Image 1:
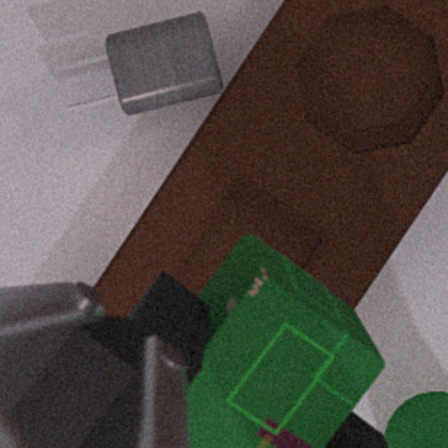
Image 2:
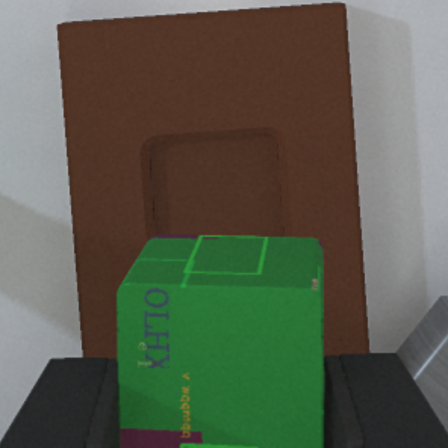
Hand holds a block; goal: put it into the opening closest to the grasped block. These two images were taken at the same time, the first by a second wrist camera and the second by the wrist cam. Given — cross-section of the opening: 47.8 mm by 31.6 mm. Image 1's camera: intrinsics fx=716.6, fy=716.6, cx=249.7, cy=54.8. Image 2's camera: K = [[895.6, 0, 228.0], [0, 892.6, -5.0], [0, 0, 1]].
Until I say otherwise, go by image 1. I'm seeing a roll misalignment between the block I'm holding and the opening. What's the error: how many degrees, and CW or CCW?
3° CW

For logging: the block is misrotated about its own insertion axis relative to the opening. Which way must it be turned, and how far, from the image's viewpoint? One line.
counterclockwise 3 degrees

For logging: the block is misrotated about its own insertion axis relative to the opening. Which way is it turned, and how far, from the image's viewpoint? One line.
clockwise 3 degrees

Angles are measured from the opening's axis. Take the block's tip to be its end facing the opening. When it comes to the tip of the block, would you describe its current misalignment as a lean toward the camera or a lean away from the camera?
Toward

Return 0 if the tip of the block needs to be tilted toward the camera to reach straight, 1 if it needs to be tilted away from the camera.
1

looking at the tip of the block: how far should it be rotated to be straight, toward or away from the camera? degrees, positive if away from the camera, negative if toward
+3°

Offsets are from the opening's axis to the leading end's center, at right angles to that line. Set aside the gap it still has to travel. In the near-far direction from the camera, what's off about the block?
It's too near the camera.

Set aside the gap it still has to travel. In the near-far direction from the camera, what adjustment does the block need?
Move it farther from the camera.

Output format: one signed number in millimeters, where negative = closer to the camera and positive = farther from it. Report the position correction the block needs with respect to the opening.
4

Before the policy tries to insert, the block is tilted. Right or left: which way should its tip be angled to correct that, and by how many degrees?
Right, 6 degrees
